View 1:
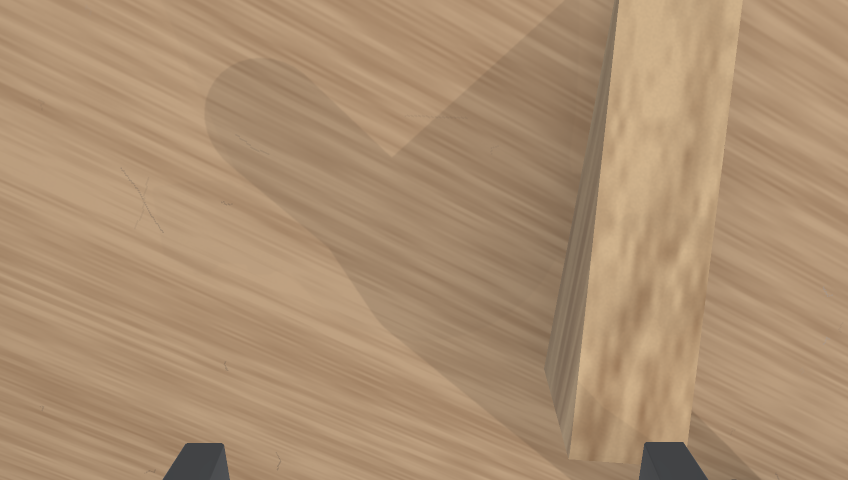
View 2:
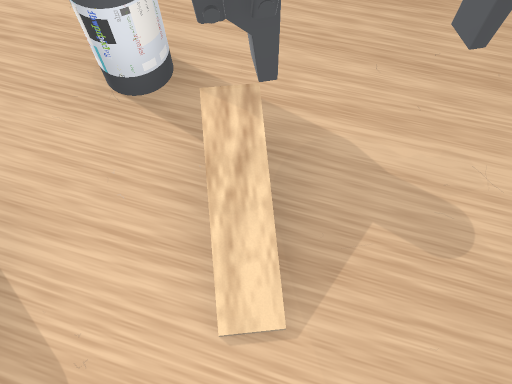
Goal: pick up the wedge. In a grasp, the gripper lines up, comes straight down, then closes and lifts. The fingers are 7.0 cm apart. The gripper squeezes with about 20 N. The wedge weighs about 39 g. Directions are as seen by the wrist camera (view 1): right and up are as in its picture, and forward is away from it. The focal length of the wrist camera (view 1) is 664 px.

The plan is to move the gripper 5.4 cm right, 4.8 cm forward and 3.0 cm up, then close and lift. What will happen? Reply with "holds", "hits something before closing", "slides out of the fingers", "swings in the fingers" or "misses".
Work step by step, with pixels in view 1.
Open fingertips: [509, 282] and [797, 280]
Their height above the table: 2.2 cm
Way in: clear.
The fingers overlap it by 0.5 cm from their tips.
Width at the pads: 2.9 cm
Once gripped, the pads press on it about 10° from head-on.
Weight: about 39 g
Center of mass: [630, 278], 0.4 cm horizontally from the middle of where it's gripped
The pads can hold that.
Answer: holds
